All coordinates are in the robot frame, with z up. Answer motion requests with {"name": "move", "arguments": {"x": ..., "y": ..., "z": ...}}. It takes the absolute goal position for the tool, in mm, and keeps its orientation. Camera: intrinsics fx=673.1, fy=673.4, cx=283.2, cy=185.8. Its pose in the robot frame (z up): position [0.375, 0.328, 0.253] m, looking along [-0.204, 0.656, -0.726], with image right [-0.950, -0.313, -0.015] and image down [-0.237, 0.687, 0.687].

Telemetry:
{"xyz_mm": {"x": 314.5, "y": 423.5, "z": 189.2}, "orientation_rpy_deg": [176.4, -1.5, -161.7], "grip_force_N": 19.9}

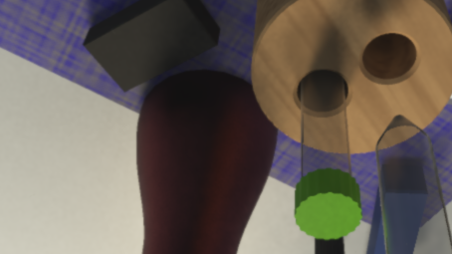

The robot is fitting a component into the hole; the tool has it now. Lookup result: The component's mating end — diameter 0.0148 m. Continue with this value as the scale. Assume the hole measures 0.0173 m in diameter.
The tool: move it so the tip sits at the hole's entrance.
{"name": "move", "arguments": {"x": 312.3, "y": 426.0, "z": 153.6}}
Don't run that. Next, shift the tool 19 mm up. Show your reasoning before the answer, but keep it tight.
Now at {"x": 314.5, "y": 423.5, "z": 189.2}
Move by {"x": 0.0, "y": 0.0, "z": 19.0}
x: 314.5 + 0.0 = 314.5
y: 423.5 + 0.0 = 423.5
z: 189.2 + 19.0 = 208.2
So: {"name": "move", "arguments": {"x": 314.5, "y": 423.5, "z": 208.2}}
